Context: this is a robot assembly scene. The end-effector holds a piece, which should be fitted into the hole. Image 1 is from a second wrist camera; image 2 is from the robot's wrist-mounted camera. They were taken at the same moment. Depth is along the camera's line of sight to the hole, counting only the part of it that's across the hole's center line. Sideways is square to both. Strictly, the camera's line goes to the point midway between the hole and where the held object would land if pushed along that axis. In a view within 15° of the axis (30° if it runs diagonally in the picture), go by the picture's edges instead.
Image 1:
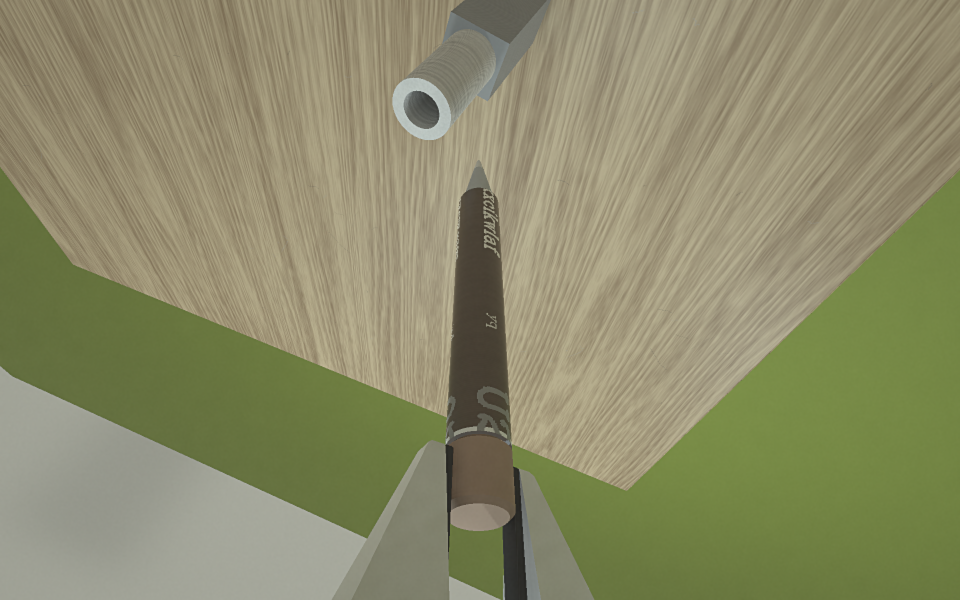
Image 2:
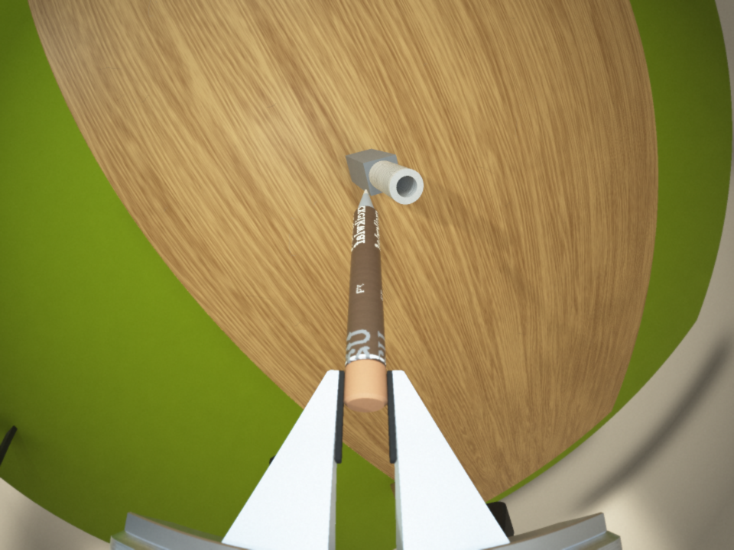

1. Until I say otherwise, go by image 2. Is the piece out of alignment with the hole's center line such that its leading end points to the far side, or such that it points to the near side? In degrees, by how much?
4° to the far side
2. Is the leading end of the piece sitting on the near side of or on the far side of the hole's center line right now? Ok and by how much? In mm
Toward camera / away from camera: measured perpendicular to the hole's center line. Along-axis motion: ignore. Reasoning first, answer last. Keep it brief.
Image 2: leading end at [365, 190], hole at [406, 186]
Image 1: leading end at [478, 161], hole at [421, 110]
Let g be the gap along the axis, d the offset away from image 2's camera, and s the offset downward in image 2
s ≈ 14.4 mm
In image 2 it looks -20.2 mm out along the axis: 0.41 g + 0.91 d - 0.08 s = -20.2
In image 1 it looks -2.4 mm out along the axis: 0.61 g - 0.3 d - 0.74 s = -2.4
Solving: g = 2.7 mm, d = -22.1 mm
=> 22.1 mm to the near side
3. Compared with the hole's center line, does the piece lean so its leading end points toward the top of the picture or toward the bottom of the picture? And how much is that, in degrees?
21° up
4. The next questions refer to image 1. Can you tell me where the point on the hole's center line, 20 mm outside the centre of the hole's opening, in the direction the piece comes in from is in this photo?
[395, 138]
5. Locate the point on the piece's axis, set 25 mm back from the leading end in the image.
[478, 198]
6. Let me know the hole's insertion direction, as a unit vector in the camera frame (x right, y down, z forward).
[0.35, -0.69, 0.63]
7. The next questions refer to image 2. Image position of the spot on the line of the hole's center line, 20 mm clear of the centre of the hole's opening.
[420, 193]
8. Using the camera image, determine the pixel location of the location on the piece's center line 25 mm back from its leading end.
[365, 212]
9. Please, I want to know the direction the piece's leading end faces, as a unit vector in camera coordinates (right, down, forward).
[0.00, -0.68, 0.74]
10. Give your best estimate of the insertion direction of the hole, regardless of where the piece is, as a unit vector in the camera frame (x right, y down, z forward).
[-0.25, -0.44, 0.86]
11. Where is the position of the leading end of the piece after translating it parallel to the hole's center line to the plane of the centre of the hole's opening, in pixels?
[364, 189]
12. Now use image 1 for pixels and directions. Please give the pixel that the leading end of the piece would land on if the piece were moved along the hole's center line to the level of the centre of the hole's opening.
[481, 157]
